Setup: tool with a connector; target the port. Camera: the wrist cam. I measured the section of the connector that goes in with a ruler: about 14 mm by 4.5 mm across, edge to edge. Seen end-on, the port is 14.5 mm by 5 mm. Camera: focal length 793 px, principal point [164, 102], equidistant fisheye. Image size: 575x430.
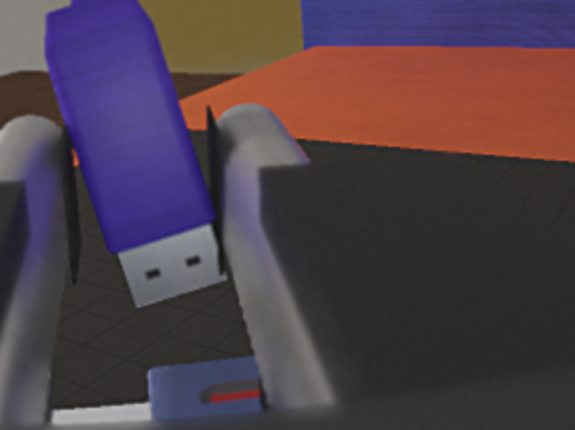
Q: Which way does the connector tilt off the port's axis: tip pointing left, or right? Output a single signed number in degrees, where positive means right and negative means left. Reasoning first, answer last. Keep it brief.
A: Tip at [181, 290]
30 mm back along its center line: [119, 100]
If it were straight, that would be at [163, 95]
The difference has a component of 47.2 px left
At about 6.95 px/mm, that's 47.2 / 6.95 = 6.8 mm
Its top leans asin(6.8 / 30) = 13° that way, so its tip points right
=> +13

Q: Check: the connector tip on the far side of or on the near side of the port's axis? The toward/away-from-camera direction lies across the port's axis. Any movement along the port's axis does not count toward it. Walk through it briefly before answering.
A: Tip at [181, 290], port at [250, 388]
Gap along the axis ≈ 9.5 mm
Pushed straight in, it lands at [186, 345]
Its miss has a component of 48.3 px to the far side
Scale that way ≈ 3.43 px/mm
Offset = 48.3 / 3.43 = 14.1 mm
=> Far side

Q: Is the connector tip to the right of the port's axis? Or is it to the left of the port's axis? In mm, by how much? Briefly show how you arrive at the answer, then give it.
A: Tip at [181, 290], port at [250, 388]
Gap along the axis ≈ 9.5 mm
Pushed straight in, it lands at [186, 345]
Its miss has a component of 60.3 px left
Scale that way ≈ 6.84 px/mm
Offset = 60.3 / 6.84 = 8.8 mm
=> Left, 8.8 mm

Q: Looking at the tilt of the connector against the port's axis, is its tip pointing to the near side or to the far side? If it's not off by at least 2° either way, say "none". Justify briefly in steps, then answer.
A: If it were straight, the connector would be seen about 65° from end-on
It's seen about 77° from end-on
Its top leans 77 - 65 = 12° to the far side, so its tip points to the near side
=> Near side

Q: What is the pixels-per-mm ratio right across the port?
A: 7.2

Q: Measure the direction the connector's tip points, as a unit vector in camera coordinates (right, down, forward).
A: [0.31, 0.95, -0.01]

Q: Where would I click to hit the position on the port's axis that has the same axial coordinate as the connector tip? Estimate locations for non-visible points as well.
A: [247, 329]

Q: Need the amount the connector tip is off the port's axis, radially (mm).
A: 16.6 mm
